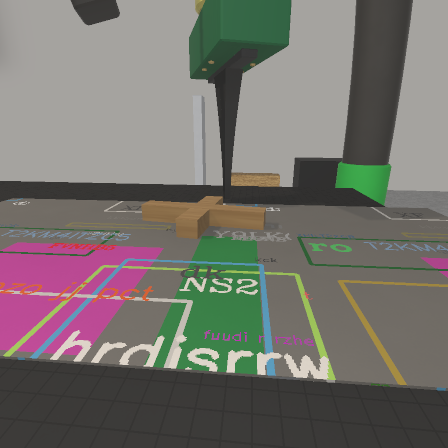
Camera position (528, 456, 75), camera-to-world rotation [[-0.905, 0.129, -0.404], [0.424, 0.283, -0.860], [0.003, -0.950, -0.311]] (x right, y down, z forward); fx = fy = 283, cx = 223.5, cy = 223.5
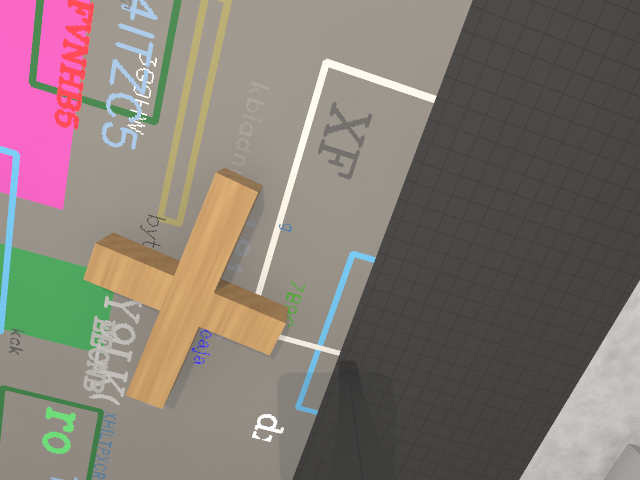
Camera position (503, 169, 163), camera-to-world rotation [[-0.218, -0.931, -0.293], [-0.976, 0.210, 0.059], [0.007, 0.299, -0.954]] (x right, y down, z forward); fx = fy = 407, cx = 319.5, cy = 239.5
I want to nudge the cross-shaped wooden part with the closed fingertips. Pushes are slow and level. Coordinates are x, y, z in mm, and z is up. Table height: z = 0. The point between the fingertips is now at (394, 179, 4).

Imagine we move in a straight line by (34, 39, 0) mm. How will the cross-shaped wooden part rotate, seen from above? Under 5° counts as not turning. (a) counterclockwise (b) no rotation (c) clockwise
b

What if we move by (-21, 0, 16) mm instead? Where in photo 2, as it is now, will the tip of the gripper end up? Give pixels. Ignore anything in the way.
(359, 429)
